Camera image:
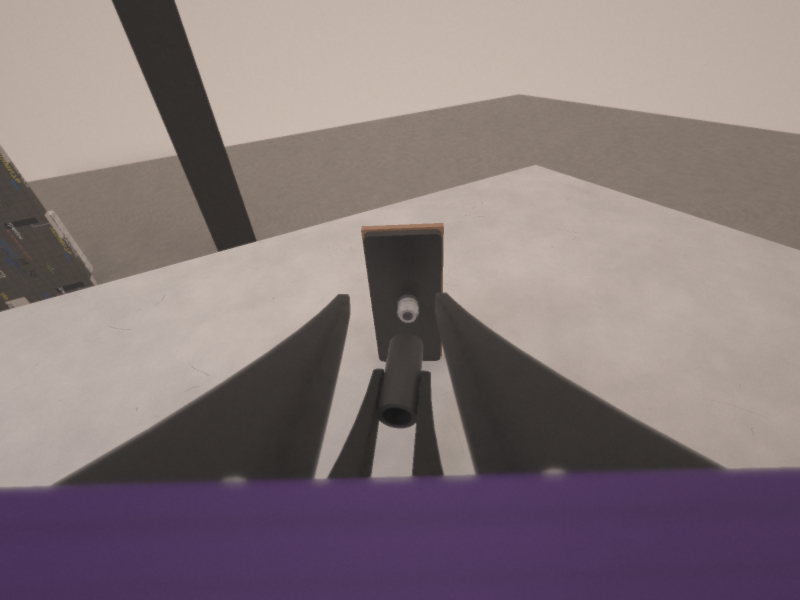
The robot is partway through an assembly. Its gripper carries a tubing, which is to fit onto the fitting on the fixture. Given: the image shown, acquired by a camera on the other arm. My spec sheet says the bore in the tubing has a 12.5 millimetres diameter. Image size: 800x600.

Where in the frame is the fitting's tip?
[407, 316]
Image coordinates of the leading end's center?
[406, 345]
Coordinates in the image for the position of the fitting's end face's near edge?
[407, 309]
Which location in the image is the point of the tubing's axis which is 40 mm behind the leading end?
[397, 412]
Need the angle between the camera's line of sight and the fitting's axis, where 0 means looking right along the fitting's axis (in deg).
40.3 deg
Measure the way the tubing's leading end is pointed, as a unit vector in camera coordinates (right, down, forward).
[0.11, -0.61, 0.78]
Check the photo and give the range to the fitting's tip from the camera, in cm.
19.8 cm
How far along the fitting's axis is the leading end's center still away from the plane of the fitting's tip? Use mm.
20.9 mm
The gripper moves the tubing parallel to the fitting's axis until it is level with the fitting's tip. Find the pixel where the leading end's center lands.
[407, 318]
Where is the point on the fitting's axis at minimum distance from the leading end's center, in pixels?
[407, 343]
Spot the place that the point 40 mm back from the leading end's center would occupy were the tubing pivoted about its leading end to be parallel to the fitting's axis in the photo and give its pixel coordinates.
[405, 412]
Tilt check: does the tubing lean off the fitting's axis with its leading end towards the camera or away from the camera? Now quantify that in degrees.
towards, 0.2 deg
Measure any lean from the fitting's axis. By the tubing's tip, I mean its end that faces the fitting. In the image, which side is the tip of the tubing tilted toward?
Right
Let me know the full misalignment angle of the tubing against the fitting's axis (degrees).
4.6 deg
